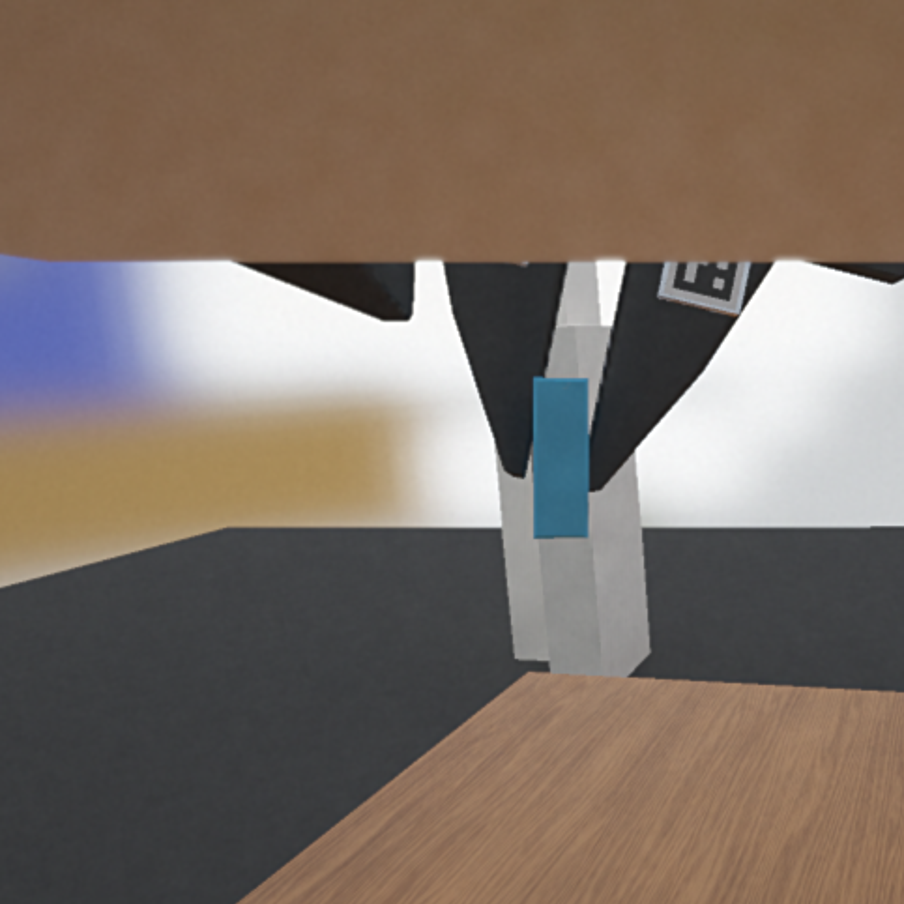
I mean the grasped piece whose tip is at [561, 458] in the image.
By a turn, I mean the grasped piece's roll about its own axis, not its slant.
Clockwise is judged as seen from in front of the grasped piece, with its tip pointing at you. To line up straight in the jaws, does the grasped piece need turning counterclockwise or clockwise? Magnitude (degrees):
Clockwise, 11.3°
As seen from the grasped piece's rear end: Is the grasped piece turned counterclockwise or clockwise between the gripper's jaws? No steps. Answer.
Clockwise
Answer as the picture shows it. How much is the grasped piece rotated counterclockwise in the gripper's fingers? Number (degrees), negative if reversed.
11.3
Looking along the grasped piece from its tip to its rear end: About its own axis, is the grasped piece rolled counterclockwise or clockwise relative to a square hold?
Counterclockwise
